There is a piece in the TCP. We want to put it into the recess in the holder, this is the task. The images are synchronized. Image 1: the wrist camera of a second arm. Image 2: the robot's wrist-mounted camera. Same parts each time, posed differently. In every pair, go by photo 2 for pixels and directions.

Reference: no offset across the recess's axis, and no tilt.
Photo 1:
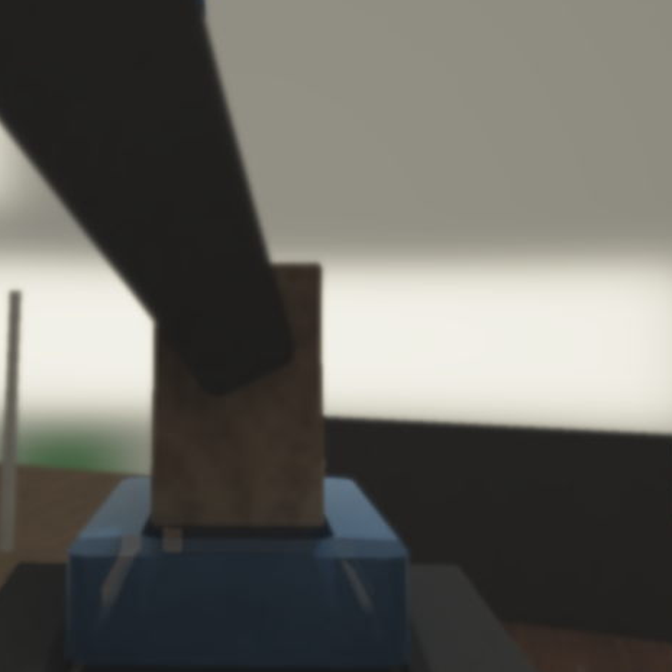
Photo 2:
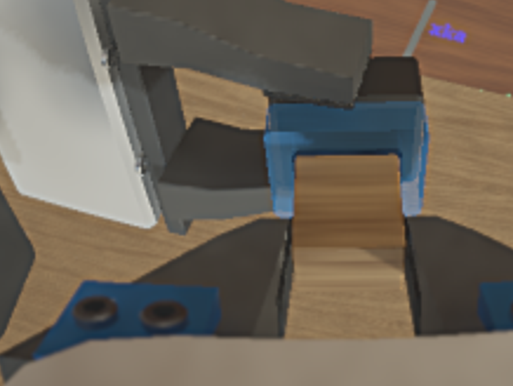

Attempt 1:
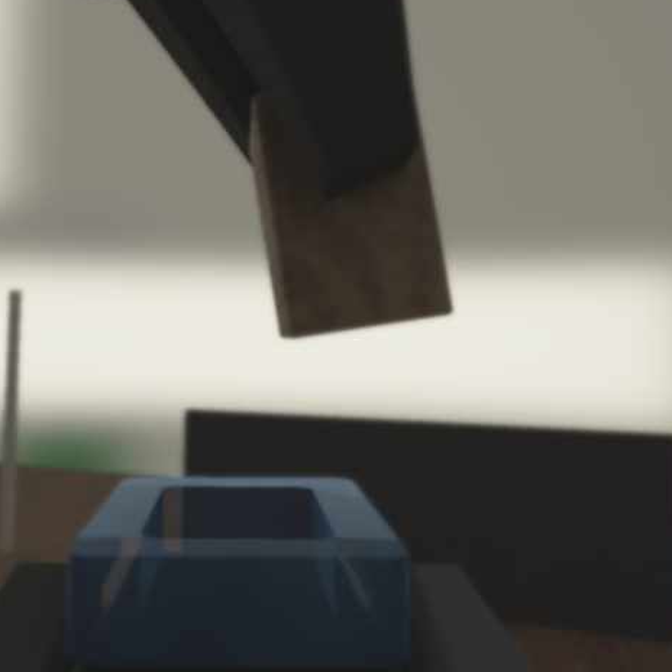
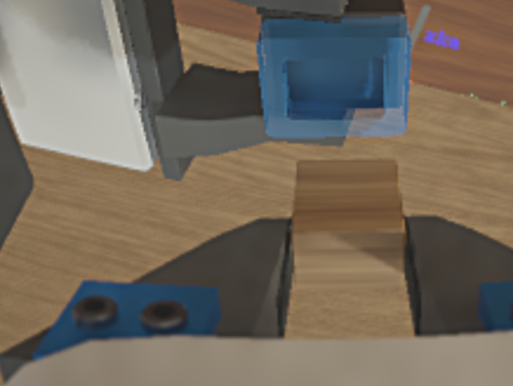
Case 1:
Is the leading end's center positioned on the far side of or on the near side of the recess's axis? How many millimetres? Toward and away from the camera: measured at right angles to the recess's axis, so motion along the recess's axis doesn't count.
11.9 mm to the far side

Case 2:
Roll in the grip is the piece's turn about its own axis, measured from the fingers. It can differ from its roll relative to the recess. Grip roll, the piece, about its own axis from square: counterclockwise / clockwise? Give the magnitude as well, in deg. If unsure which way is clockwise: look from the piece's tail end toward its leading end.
0°
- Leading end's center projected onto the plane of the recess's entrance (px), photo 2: (346, 132)
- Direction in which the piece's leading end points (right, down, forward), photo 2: [0.00, -0.42, 0.91]

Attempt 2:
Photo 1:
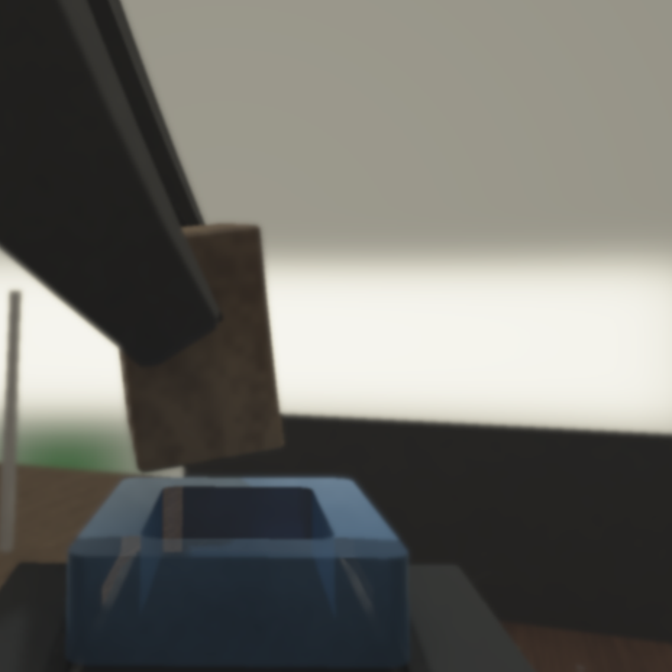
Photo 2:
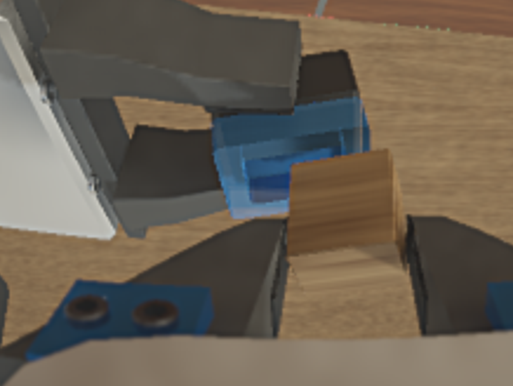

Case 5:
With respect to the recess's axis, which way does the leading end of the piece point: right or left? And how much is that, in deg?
10° right

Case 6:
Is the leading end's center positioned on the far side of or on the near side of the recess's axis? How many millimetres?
3.6 mm to the near side

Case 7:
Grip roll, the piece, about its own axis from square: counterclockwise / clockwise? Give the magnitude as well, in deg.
12° counterclockwise
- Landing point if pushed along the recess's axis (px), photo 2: (342, 156)
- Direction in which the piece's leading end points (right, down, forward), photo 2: [0.00, -0.61, 0.80]

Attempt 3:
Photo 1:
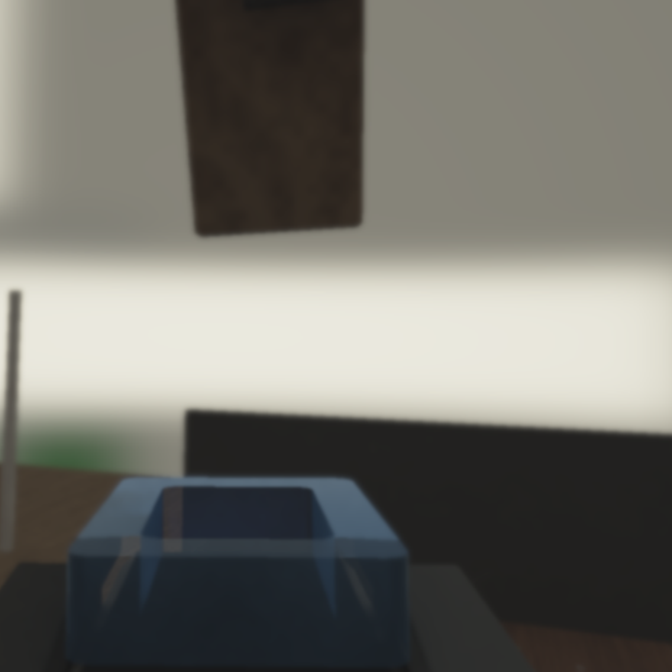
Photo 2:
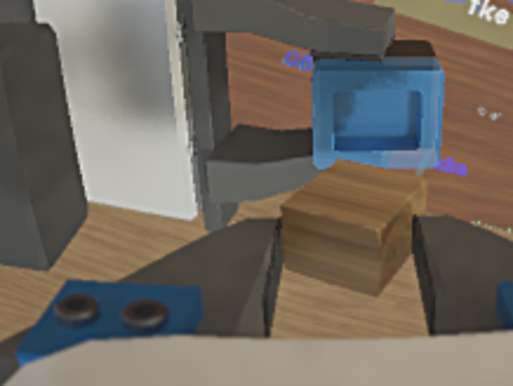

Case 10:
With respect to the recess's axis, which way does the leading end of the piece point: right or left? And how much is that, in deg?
27° right

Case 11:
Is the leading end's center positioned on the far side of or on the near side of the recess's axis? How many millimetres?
3.2 mm to the far side

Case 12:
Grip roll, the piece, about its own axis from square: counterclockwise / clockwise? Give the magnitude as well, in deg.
1° clockwise
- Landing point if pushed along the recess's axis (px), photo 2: (373, 133)
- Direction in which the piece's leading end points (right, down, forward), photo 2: [0.46, -0.23, 0.85]

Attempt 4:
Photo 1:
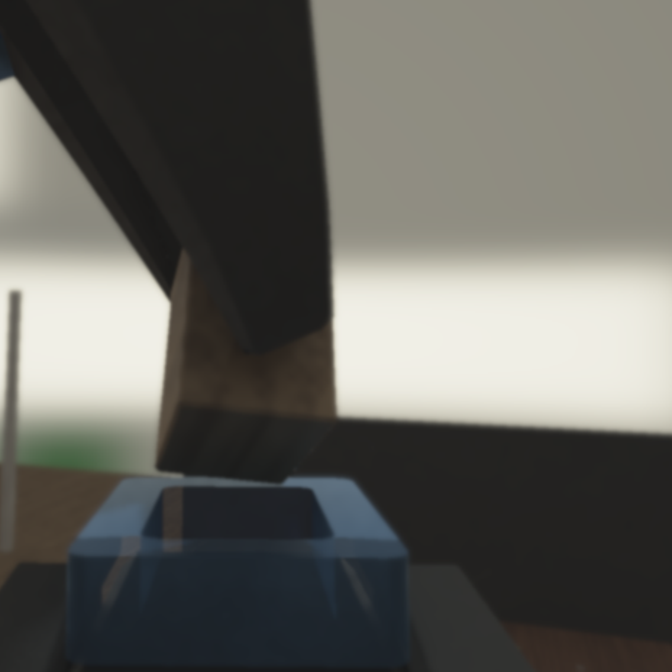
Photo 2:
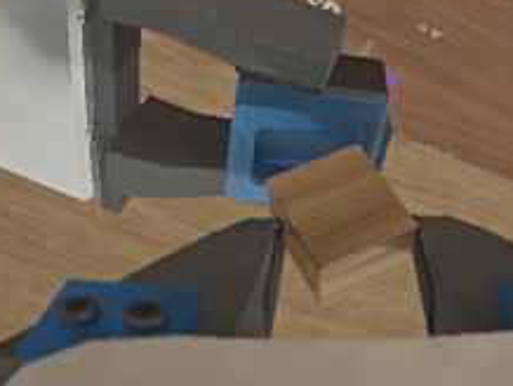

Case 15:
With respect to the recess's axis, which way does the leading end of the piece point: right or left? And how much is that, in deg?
28° left

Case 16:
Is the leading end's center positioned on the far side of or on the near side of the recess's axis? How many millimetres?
0.3 mm to the far side

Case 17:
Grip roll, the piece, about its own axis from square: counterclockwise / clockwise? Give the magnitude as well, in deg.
2° clockwise
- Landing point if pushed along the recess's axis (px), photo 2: (313, 164)
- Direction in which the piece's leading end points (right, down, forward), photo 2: [-0.47, -0.58, 0.67]

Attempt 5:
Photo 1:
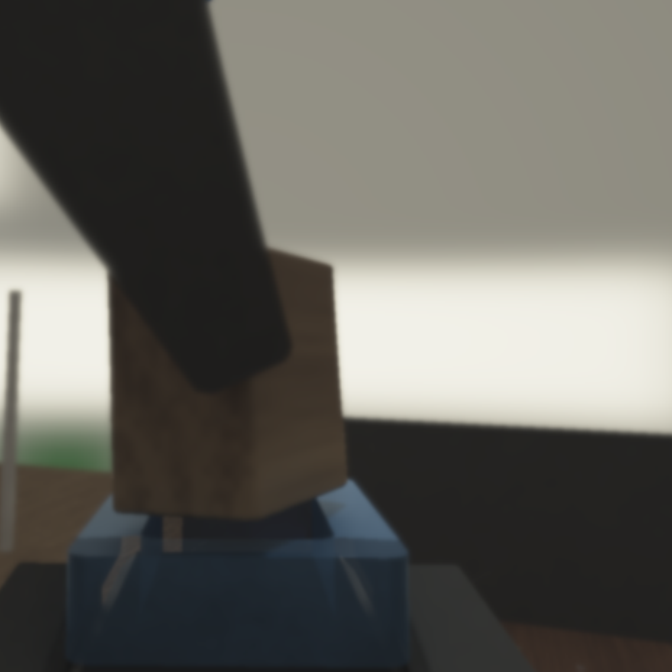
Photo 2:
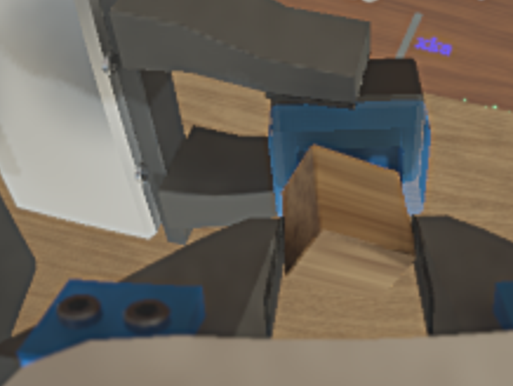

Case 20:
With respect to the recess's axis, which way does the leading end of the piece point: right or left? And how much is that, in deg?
3° left

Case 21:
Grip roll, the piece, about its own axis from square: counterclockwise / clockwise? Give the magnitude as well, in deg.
29° clockwise
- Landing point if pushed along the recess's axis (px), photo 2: (339, 177)
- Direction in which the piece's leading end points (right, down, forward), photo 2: [-0.09, -0.54, 0.84]
